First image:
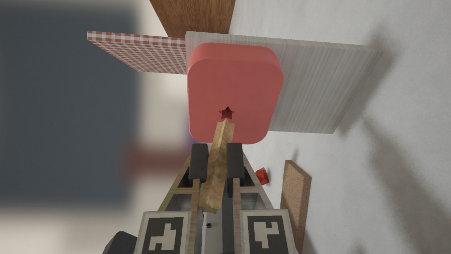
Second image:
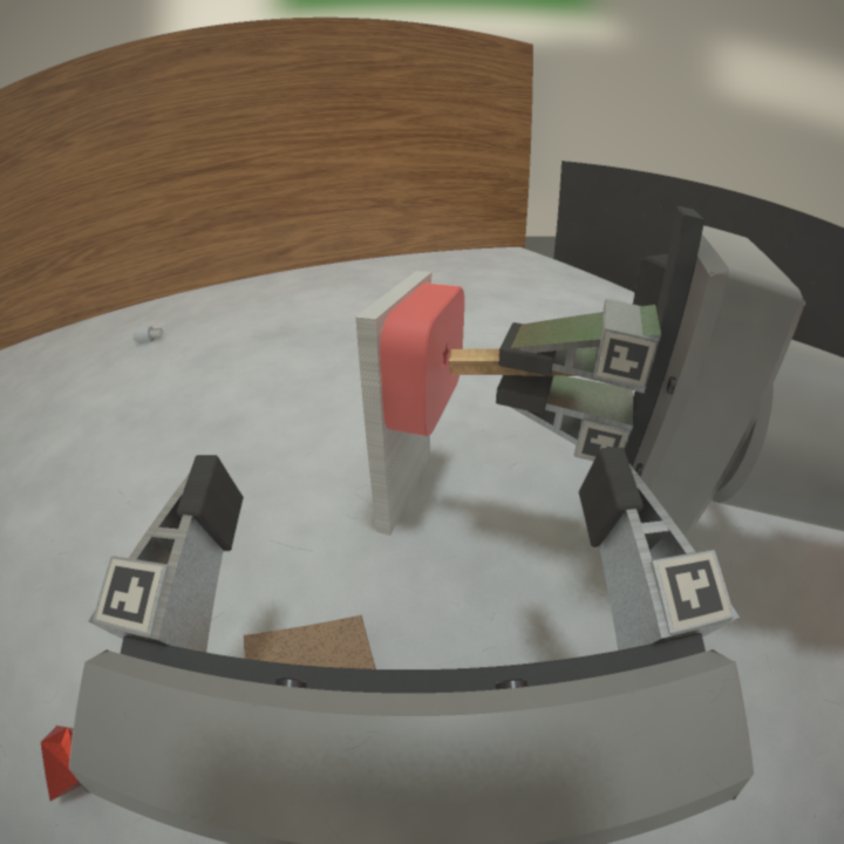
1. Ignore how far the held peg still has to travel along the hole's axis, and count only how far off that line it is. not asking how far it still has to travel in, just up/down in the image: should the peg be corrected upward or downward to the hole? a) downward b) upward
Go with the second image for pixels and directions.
b
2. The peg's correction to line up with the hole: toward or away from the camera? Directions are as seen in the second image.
Away
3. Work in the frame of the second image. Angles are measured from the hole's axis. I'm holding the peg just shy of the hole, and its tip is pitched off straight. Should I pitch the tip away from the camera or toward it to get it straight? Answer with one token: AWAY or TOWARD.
TOWARD
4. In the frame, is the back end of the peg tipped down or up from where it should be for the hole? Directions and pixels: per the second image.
up
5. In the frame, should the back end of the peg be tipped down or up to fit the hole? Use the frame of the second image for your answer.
down
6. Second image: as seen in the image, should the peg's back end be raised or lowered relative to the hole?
it should be lowered.
